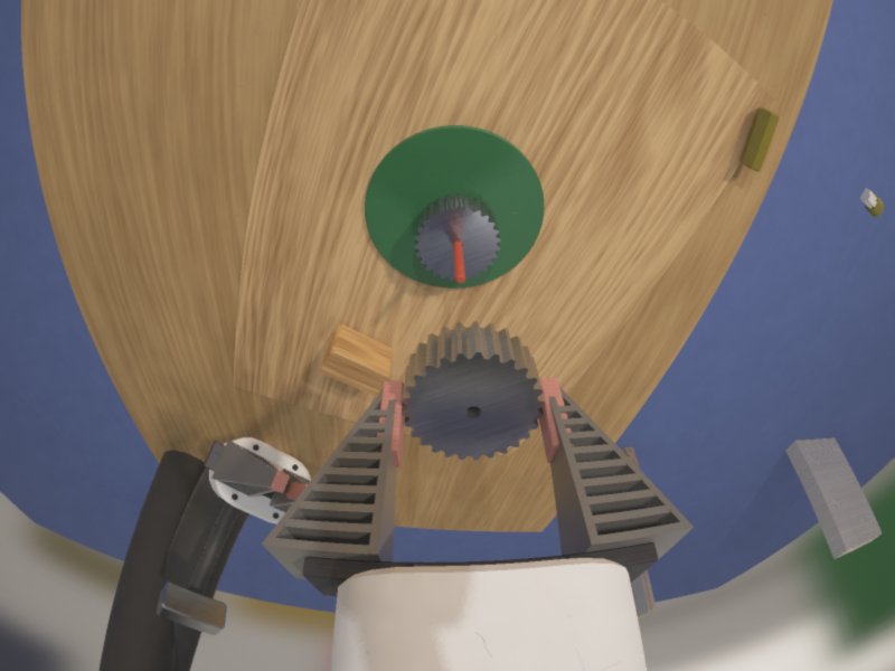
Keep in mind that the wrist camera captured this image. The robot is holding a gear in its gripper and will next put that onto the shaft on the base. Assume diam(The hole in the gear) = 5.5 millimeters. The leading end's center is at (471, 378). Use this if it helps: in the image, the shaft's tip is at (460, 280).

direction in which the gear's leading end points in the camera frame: [0.01, -0.52, 0.85]
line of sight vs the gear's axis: 37 degrees
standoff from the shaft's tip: 0.0670 m
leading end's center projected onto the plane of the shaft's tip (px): (463, 280)
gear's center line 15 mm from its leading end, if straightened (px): (473, 409)
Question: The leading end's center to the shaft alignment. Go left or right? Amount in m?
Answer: left, 0.0016 m
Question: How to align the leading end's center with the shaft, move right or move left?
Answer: left
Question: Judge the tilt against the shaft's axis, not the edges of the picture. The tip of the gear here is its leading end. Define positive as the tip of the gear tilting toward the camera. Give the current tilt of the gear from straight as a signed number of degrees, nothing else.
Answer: -9
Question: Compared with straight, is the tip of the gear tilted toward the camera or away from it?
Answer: The tip is tilted 9° away from the camera.
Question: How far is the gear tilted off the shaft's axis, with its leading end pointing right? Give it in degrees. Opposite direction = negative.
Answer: 1
